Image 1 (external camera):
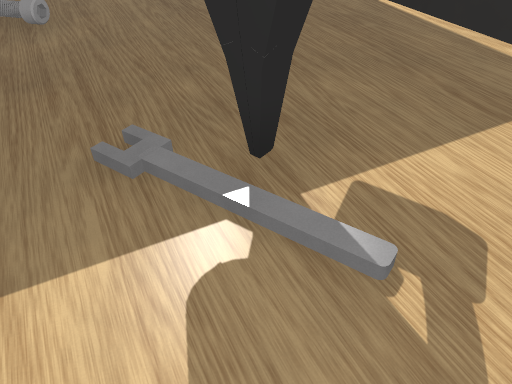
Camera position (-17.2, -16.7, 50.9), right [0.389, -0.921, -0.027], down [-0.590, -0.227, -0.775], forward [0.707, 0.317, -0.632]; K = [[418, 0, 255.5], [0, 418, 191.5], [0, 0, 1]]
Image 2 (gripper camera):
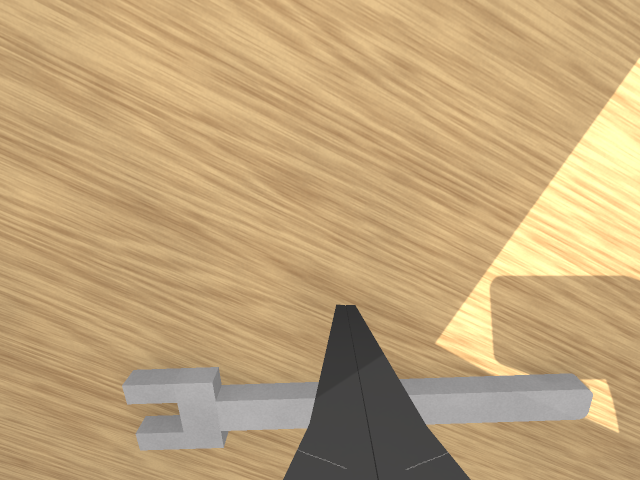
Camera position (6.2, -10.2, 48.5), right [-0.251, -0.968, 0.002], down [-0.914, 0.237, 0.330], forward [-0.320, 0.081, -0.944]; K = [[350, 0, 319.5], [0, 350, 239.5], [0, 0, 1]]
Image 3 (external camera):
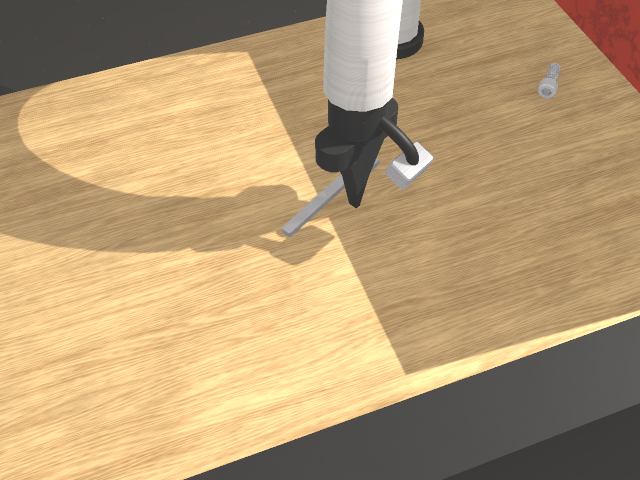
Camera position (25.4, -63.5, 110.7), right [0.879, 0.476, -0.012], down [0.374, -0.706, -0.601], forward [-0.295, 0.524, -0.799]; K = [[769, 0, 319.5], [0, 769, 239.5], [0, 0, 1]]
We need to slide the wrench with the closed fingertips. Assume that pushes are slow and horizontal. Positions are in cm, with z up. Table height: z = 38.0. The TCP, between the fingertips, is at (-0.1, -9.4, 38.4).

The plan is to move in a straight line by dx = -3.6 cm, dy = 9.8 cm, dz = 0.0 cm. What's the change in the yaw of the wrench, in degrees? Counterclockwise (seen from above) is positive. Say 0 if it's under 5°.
21

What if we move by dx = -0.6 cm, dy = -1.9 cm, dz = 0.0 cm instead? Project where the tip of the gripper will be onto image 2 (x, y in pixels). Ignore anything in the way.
(403, 322)

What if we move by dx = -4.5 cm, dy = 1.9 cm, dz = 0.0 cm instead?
(323, 431)

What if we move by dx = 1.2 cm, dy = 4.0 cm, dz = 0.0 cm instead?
(216, 313)

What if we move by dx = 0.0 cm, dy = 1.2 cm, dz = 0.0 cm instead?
(310, 326)
